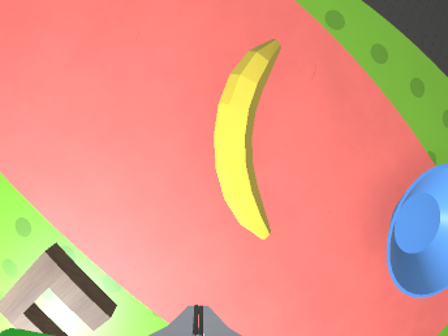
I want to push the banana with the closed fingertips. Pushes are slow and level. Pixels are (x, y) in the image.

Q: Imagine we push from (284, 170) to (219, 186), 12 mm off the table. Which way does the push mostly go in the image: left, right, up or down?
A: left

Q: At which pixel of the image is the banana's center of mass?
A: (243, 137)

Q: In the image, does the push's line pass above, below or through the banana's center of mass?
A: Below it

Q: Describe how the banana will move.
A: It slides, and turns clockwise by about 30° (seen from above).
